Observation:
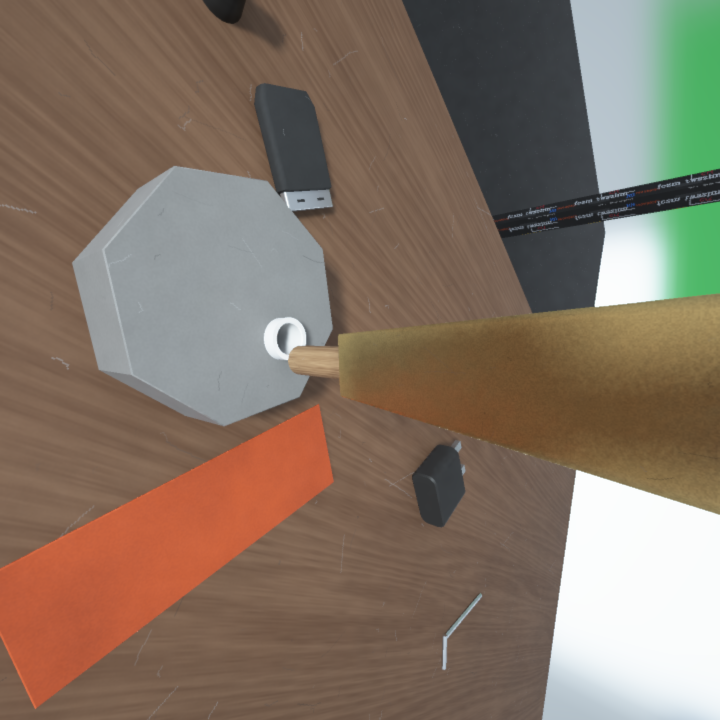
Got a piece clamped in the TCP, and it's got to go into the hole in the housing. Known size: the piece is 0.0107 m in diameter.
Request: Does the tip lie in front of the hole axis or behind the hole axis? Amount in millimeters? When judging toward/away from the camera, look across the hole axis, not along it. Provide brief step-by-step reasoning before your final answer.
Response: Tip at (300, 359), hole at (290, 338)
Gap along the axis ≈ 0.6 mm
Pushed straight in, it lands at (299, 359)
Its miss has a component of 9.5 px away from the viewer
Scale that way ≈ 2.14 px/mm
Offset = 9.5 / 2.14 = 4.4 mm
Final answer: 4.4 mm behind

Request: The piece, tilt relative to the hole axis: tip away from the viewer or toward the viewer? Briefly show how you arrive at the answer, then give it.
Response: If it were straight, the piece would be seen about 41° from end-on
It's seen about 36° from end-on
Its tail end leans 41 - 36 = 5° toward the viewer, so its tip points away from the viewer
Final answer: away

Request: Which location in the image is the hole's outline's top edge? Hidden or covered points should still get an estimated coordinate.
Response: (290, 323)

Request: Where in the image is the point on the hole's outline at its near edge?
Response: (277, 338)

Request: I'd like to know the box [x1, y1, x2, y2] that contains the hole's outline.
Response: [277, 323, 302, 354]

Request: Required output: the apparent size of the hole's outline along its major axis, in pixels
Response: 32

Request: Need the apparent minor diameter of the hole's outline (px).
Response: 25

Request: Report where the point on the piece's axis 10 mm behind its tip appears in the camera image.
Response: (317, 361)

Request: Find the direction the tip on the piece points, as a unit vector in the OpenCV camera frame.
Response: [-0.71, -0.05, 0.71]

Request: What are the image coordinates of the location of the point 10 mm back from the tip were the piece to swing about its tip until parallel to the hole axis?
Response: (319, 360)
